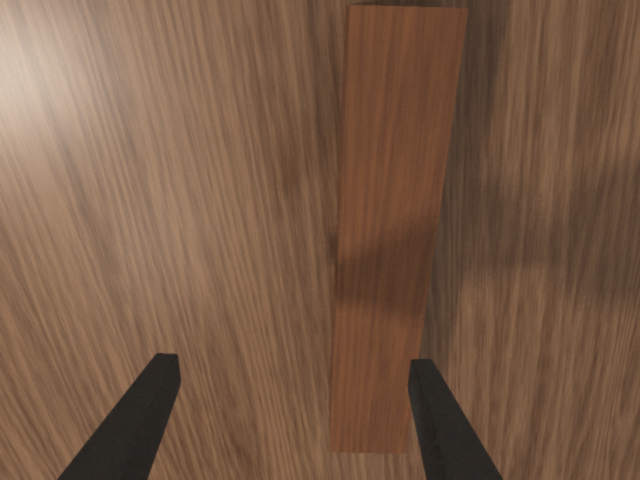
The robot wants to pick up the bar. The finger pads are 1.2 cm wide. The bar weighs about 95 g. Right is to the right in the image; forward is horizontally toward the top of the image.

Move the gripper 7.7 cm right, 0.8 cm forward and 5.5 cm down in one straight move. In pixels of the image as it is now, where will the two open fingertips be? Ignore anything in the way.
(420, 255) and (592, 260)

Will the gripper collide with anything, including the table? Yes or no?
Yes

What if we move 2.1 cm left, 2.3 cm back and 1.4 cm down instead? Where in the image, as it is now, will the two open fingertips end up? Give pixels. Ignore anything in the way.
(134, 393) and (332, 397)

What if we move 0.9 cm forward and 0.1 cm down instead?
(176, 341) and (411, 346)

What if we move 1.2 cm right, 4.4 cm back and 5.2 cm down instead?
(253, 368) and (408, 372)

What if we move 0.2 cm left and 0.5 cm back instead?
(175, 381) and (401, 386)

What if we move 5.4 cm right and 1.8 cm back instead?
(367, 416) and (584, 421)

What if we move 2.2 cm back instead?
(188, 425) and (403, 429)
